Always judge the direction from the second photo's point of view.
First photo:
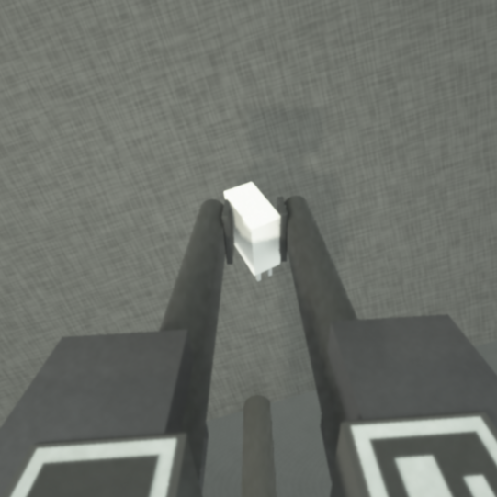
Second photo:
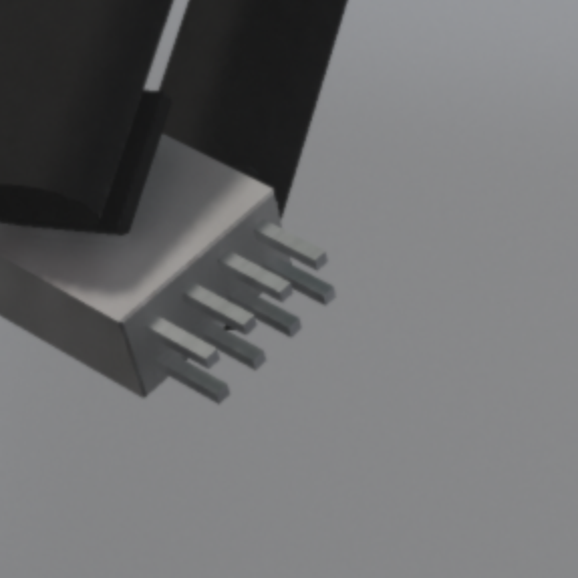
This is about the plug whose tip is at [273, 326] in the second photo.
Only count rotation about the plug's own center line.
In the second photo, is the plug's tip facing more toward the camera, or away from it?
Toward
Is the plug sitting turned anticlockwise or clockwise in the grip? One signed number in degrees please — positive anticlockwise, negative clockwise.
-25.7
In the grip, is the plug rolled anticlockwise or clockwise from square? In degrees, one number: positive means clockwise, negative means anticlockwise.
+25.7
